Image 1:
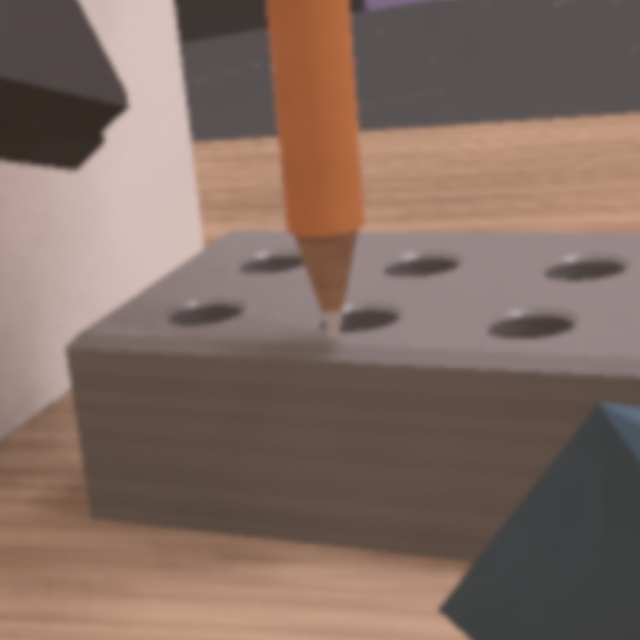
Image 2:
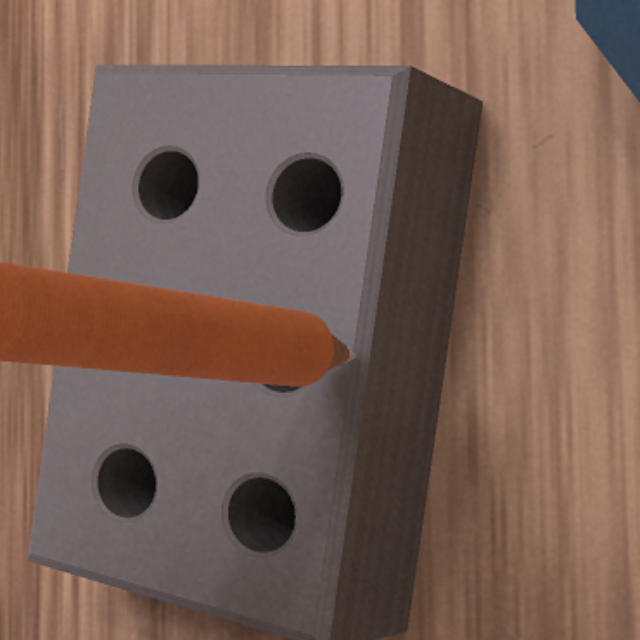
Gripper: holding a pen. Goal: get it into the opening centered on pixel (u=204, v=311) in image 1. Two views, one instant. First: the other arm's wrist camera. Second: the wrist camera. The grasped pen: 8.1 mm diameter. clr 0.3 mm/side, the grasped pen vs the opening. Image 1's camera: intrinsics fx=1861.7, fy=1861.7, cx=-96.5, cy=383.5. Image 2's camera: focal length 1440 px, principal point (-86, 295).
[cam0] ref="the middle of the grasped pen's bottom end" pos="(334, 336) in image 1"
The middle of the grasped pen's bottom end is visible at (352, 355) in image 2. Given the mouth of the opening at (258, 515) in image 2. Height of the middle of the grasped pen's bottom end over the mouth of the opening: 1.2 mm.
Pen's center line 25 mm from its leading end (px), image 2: (234, 340)
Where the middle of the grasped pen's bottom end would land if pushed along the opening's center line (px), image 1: (335, 346)
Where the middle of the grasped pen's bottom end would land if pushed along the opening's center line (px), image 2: (356, 356)
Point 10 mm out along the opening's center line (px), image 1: (194, 230)
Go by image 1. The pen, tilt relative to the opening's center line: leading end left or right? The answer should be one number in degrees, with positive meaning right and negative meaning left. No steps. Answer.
-1
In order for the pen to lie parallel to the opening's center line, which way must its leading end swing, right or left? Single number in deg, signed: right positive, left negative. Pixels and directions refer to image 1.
1
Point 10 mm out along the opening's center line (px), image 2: (216, 518)
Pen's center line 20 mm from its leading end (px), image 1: (319, 153)
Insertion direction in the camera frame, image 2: [0.66, 0.08, 0.75]
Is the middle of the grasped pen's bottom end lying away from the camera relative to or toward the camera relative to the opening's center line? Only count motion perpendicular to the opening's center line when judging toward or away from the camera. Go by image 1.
Toward
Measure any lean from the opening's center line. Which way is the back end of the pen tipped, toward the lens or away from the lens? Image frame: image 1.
Away from the lens
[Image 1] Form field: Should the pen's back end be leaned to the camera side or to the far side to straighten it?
The back end should be leaned 2° to the camera side.
